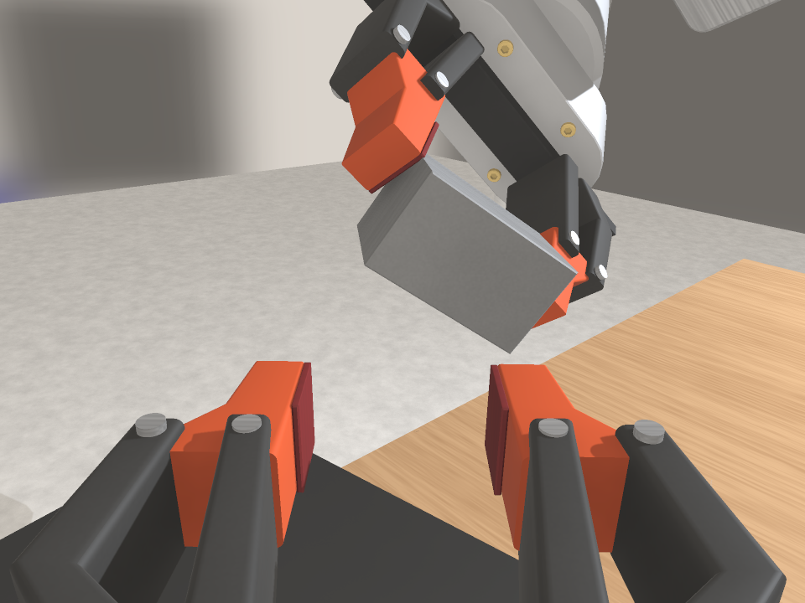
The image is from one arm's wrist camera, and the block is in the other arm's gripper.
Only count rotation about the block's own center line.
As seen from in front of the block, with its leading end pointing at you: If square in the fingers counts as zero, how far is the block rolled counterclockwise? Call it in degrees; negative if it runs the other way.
+12

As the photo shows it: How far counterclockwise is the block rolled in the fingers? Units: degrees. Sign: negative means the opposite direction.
+12

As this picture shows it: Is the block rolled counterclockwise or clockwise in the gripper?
counterclockwise
